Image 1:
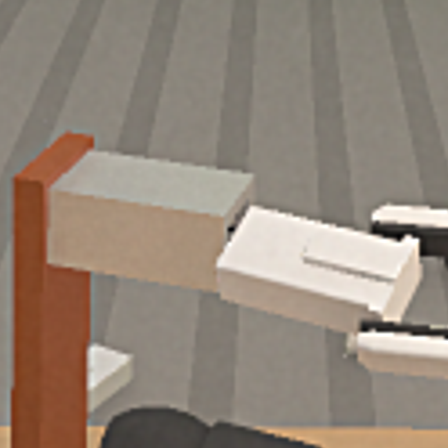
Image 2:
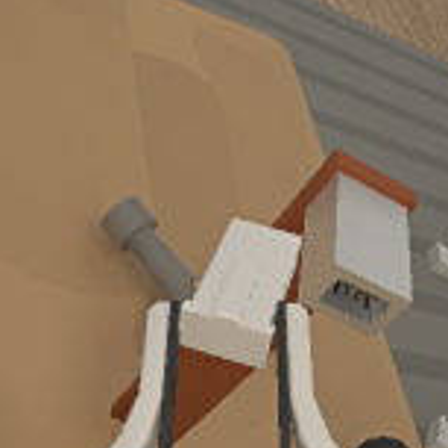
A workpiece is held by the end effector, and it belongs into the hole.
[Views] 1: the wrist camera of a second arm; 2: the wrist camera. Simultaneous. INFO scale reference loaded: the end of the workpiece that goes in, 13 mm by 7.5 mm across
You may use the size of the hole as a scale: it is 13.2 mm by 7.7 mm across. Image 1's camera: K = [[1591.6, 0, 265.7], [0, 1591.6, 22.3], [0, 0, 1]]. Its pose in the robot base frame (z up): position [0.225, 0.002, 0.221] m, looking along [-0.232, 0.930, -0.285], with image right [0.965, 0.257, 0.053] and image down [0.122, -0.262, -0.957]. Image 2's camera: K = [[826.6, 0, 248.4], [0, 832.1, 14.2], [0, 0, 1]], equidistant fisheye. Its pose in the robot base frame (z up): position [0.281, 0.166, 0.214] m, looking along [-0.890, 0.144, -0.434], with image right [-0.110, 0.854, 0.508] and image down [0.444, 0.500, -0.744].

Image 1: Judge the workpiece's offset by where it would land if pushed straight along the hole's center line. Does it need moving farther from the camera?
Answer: Yes.
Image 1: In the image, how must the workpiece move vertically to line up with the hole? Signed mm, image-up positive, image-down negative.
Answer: +3 mm
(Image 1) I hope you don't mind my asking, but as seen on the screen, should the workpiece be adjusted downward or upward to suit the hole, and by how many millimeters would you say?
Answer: Upward, 3 mm
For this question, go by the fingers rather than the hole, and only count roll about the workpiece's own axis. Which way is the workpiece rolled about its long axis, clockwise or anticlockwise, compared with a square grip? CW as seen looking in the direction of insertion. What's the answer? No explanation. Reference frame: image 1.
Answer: clockwise
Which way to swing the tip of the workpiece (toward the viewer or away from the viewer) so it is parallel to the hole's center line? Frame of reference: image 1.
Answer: toward
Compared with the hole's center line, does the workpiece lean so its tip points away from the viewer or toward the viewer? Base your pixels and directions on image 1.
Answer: away
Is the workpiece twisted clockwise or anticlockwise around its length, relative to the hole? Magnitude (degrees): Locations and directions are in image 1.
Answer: 23 degrees anticlockwise
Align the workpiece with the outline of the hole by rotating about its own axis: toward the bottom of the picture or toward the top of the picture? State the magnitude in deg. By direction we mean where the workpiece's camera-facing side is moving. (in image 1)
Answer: 23 degrees up
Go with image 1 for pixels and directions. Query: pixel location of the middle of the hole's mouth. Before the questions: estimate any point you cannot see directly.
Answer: (238, 232)
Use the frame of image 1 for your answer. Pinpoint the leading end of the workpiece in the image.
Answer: (235, 251)
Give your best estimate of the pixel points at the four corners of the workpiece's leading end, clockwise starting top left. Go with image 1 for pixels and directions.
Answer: (251, 203), (256, 239), (220, 300), (213, 265)
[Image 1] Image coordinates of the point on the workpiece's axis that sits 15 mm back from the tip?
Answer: (329, 275)
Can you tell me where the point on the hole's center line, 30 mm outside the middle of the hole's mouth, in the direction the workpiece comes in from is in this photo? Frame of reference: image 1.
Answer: (418, 260)
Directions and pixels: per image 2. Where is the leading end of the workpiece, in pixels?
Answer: (264, 242)
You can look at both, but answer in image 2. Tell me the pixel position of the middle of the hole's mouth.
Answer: (354, 302)
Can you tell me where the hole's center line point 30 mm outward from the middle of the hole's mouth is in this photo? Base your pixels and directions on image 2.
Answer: (352, 423)
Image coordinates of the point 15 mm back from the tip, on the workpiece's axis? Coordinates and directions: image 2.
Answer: (241, 295)
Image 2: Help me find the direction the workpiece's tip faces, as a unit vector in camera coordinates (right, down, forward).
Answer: [0.26, -0.36, 0.90]
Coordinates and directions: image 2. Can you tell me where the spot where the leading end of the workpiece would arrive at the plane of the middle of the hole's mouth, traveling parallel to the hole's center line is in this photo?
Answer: (267, 218)
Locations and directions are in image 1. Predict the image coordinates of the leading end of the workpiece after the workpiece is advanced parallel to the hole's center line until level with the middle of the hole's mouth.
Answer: (193, 244)
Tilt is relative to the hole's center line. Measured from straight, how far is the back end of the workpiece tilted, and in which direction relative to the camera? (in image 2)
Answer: 5°, toward the camera
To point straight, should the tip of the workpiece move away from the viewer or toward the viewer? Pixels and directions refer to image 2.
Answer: toward
